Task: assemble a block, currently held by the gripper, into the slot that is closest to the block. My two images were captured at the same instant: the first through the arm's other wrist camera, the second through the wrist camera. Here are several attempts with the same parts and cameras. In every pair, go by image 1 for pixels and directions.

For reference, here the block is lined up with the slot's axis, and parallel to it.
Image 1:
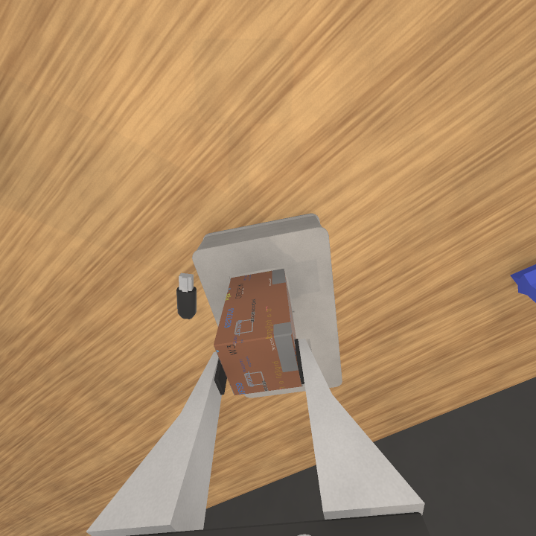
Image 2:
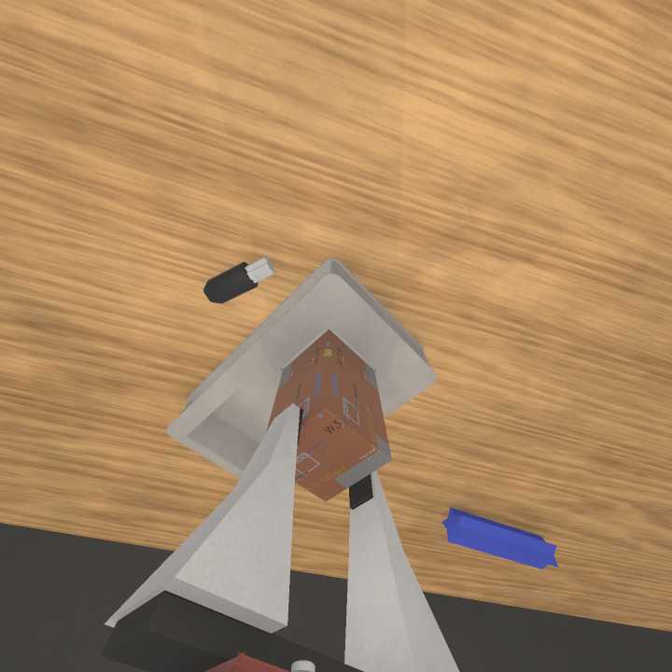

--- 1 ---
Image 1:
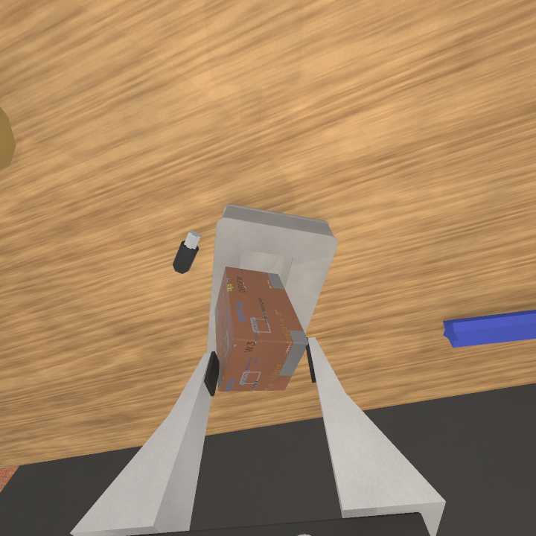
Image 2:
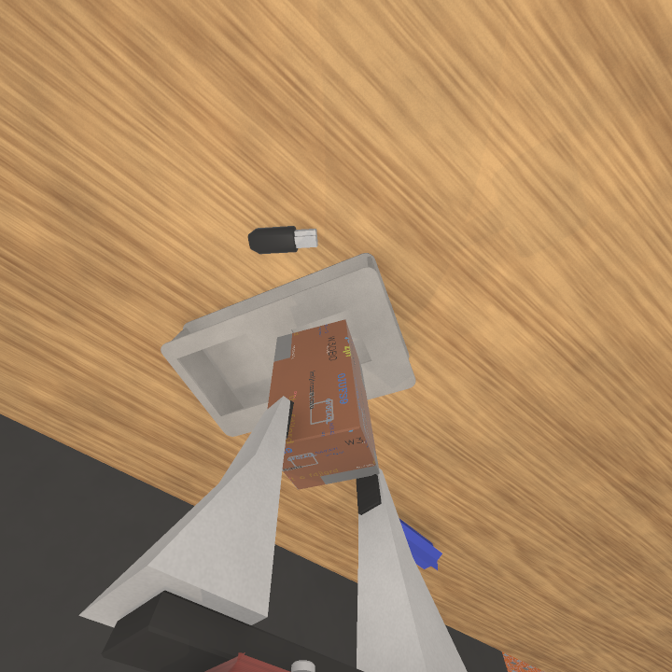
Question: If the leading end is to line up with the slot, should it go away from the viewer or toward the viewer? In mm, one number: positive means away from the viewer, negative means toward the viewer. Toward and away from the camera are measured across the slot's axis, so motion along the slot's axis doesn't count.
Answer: +2
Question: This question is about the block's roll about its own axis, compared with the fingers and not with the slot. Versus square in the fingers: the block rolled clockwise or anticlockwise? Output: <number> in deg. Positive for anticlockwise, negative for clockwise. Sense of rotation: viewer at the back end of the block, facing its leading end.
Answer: -28.5
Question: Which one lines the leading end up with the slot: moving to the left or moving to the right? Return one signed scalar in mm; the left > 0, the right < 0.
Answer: -13
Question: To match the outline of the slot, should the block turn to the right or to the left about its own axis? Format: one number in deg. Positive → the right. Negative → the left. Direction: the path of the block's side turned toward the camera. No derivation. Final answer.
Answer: -6.7
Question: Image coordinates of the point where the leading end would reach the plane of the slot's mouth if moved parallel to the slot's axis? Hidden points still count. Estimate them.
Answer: (248, 271)

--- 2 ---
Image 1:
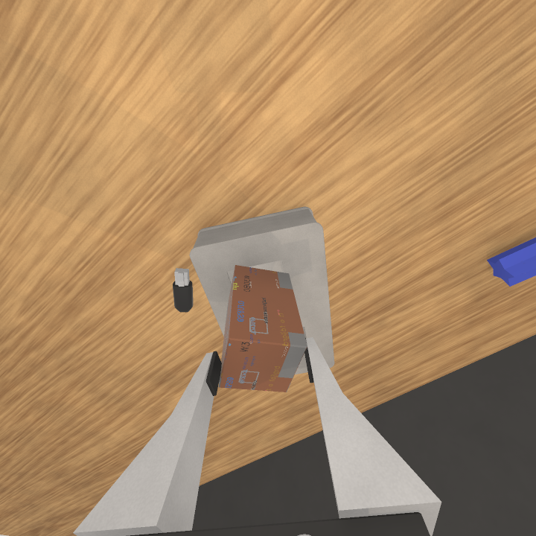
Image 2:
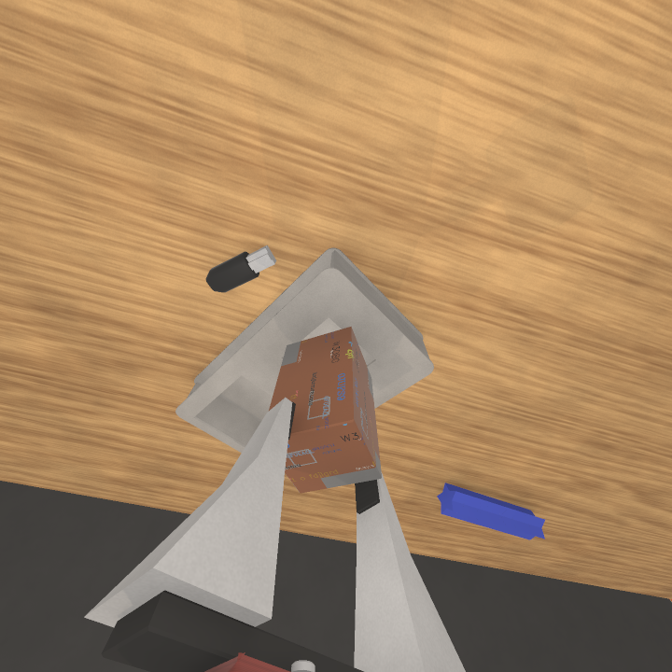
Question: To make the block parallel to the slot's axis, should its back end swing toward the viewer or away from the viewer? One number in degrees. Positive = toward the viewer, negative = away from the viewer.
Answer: 0.0
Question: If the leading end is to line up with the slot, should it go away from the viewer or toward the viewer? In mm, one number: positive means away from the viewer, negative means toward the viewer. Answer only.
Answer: +4
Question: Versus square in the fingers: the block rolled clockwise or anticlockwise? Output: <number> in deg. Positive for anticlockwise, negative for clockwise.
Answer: -24.4
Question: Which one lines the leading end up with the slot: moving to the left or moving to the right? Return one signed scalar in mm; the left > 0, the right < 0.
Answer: -3
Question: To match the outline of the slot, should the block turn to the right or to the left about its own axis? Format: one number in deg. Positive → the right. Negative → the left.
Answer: -24.3
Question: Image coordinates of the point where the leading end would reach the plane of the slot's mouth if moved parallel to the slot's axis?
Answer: (256, 284)

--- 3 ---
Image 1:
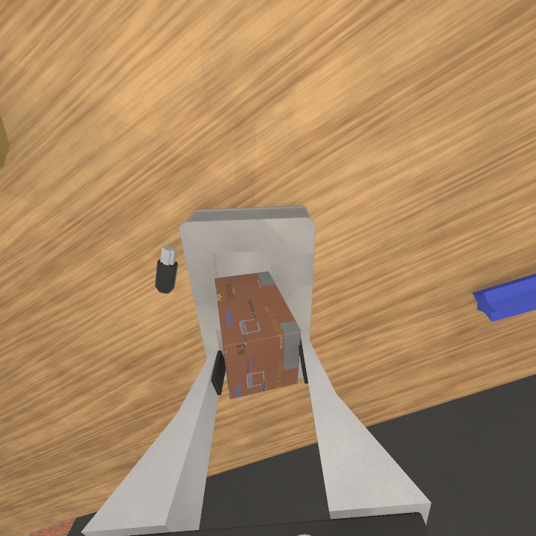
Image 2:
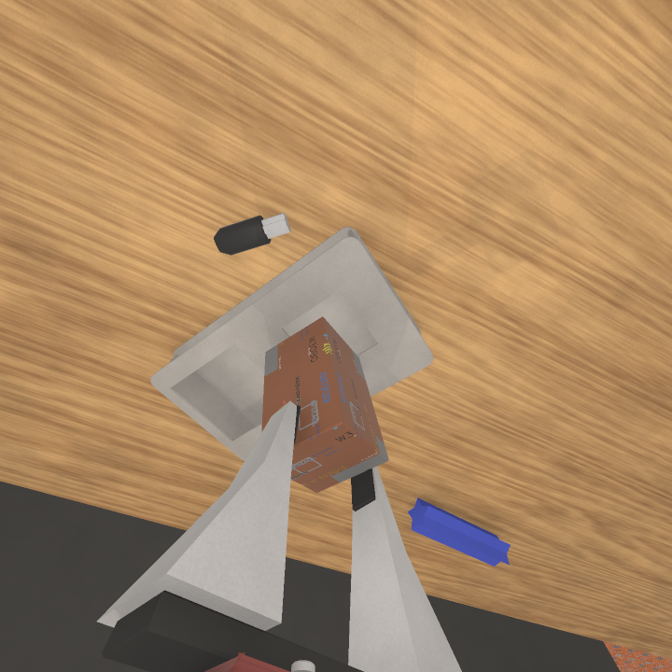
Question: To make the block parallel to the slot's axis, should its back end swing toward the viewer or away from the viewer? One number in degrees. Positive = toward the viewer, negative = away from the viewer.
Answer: -3.2
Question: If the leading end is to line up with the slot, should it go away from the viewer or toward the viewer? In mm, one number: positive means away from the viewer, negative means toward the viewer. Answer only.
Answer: -12
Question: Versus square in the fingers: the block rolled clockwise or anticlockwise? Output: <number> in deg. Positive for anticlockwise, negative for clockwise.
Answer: -10.9
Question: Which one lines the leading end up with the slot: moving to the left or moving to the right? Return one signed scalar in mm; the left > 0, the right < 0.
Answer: +2
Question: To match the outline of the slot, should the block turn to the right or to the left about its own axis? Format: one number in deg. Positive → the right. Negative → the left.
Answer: -1.4
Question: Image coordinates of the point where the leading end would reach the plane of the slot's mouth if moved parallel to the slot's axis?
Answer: (244, 289)

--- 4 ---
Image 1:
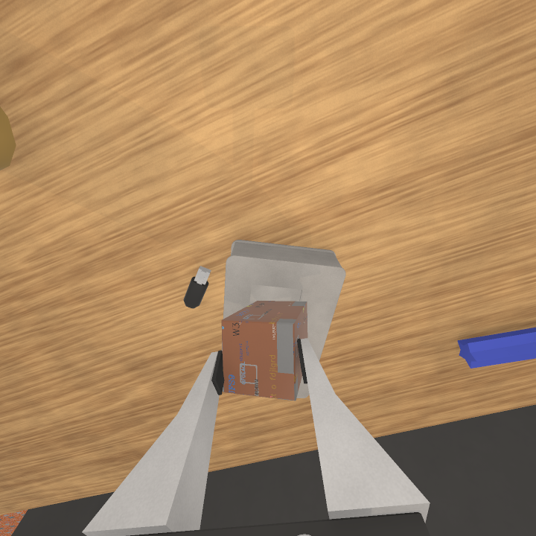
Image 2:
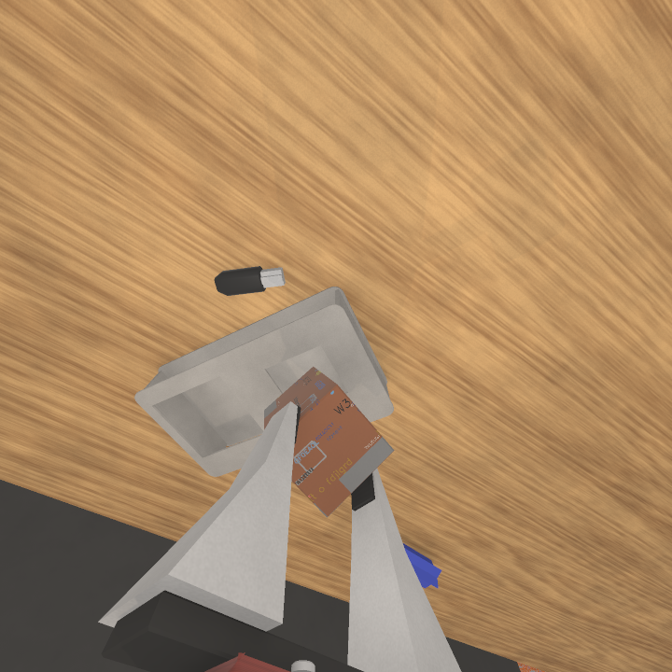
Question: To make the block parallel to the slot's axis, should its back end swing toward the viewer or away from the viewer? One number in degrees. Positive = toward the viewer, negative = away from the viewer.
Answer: -26.7
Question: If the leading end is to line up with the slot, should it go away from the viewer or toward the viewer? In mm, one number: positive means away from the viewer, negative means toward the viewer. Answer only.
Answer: 0
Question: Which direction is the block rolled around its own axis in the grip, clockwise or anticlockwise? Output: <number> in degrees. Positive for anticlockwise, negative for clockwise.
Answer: -9.0
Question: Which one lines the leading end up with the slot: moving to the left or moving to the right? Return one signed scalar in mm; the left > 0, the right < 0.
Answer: +7
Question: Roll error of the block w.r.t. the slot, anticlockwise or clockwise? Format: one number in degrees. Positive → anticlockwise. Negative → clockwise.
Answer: +11.7
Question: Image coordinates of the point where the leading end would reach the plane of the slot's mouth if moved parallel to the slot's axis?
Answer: (280, 307)
